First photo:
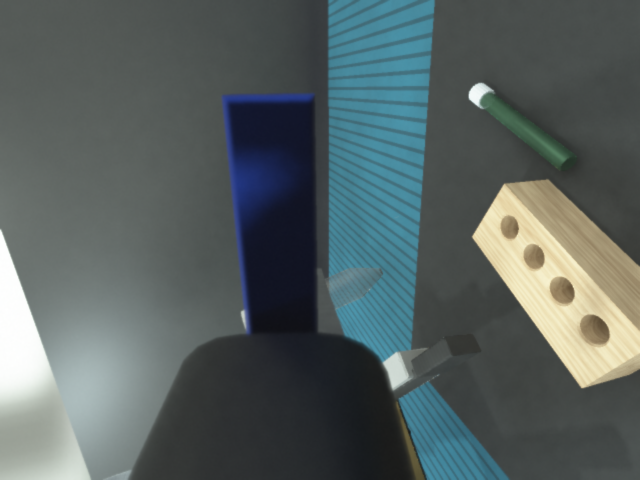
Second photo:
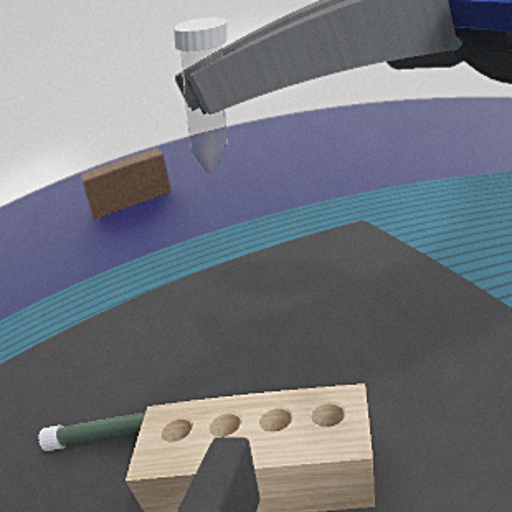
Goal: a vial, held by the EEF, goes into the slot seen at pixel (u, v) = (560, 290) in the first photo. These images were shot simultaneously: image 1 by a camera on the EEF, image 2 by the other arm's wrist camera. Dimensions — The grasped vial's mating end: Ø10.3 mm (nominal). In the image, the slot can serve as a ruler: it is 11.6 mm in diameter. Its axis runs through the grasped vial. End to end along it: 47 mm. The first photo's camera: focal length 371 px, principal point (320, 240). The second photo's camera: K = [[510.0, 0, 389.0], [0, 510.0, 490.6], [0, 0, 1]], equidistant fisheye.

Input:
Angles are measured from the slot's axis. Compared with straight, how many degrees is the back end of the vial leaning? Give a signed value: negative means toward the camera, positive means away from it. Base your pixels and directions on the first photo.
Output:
+10°
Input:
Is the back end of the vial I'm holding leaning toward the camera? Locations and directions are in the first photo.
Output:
No.
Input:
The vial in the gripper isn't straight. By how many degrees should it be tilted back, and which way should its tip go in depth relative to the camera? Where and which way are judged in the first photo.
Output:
10°, tip away from the camera
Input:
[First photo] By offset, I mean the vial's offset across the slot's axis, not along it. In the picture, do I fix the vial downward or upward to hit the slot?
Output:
Fix it downward in the picture.
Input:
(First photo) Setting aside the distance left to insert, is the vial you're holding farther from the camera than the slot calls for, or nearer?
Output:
Nearer
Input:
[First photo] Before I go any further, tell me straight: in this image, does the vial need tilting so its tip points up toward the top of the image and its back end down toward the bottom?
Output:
No
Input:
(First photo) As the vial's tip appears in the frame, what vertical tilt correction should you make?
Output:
Tip tilted down
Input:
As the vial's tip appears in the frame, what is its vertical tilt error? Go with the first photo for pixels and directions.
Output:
Tip tilted up
